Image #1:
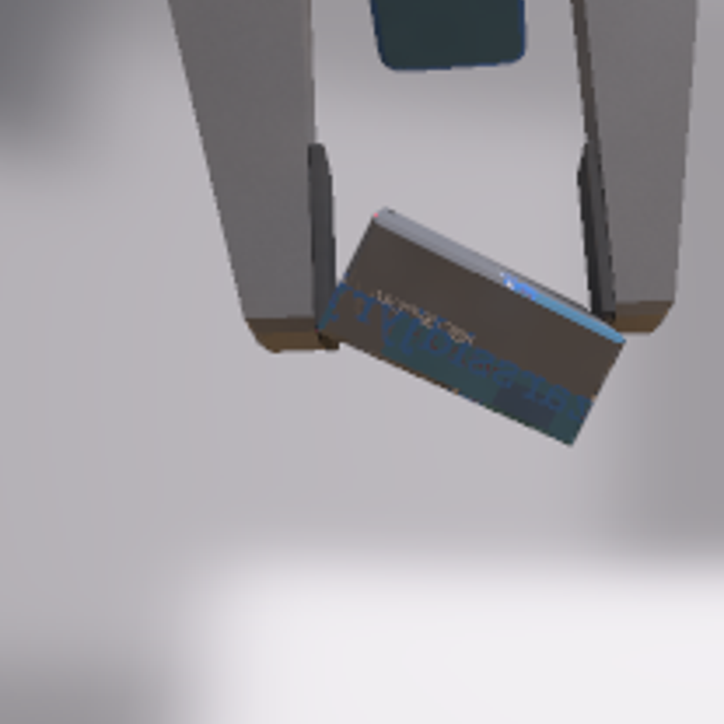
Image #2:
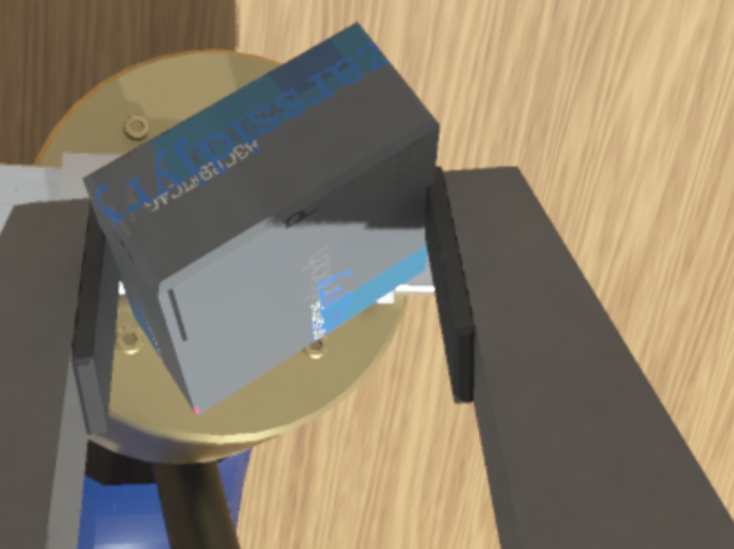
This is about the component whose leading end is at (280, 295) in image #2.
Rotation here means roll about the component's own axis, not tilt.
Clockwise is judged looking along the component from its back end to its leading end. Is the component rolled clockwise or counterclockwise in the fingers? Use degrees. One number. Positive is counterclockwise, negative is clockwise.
29

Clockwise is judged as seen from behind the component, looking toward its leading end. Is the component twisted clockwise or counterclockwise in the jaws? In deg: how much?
29° counterclockwise

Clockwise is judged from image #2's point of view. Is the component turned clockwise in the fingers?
No
